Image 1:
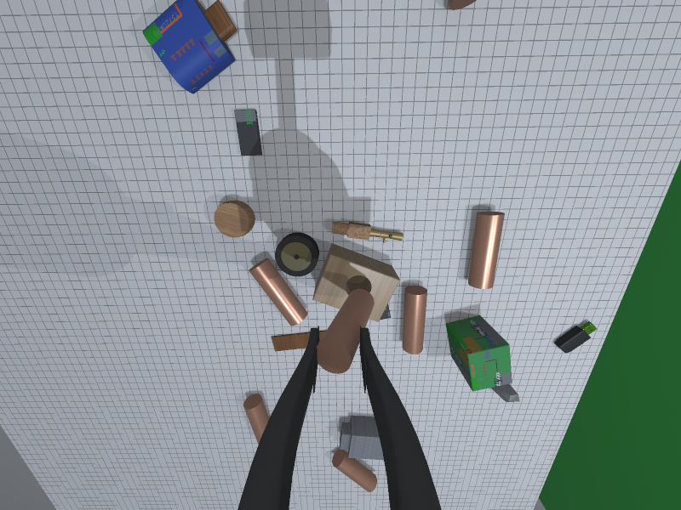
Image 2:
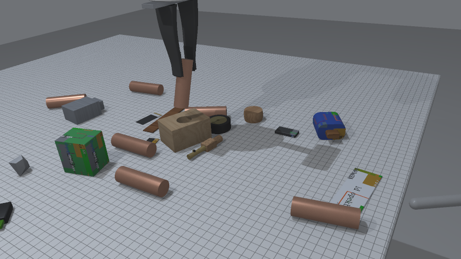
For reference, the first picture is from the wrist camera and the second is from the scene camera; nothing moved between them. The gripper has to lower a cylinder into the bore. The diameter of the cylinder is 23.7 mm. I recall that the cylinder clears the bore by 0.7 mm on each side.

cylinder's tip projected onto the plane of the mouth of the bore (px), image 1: (359, 290)
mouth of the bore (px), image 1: (358, 287)
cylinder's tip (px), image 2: (181, 106)
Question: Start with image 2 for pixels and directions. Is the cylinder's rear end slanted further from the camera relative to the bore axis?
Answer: yes
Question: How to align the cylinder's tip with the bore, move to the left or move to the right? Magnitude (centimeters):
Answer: right, 0.26 cm
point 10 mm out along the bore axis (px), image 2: (183, 114)
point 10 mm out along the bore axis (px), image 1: (359, 292)
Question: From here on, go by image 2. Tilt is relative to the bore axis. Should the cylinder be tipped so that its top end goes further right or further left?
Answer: left
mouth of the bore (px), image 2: (184, 119)
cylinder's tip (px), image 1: (361, 301)
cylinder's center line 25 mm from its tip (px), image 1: (353, 315)
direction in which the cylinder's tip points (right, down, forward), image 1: [0.30, -0.32, 0.90]
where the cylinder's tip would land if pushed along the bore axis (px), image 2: (182, 119)
